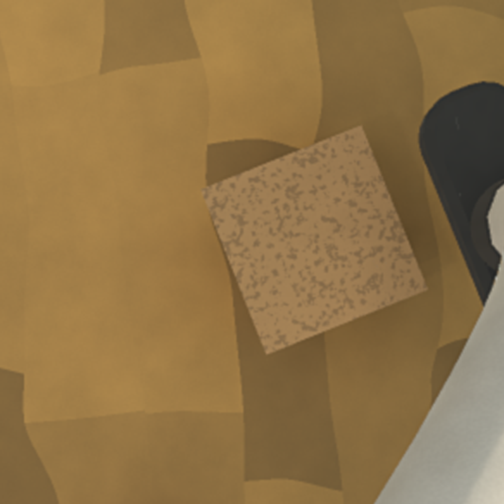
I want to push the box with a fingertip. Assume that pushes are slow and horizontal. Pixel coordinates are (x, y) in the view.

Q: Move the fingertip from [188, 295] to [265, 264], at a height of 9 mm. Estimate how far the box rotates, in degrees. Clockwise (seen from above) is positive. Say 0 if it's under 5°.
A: 0
